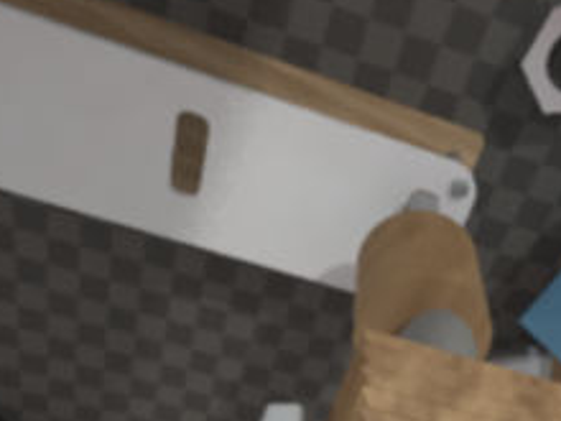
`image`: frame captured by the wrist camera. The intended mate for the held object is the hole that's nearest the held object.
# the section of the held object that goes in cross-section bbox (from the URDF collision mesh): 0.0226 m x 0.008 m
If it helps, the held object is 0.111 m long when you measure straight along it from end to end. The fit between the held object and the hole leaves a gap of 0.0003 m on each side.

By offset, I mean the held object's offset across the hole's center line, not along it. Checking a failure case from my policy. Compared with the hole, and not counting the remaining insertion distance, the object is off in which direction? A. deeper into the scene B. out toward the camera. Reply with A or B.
B
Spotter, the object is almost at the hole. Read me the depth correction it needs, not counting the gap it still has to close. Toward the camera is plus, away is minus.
-2.1 mm
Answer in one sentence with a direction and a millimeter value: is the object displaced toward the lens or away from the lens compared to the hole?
It is displaced 2.1 mm toward the lens.
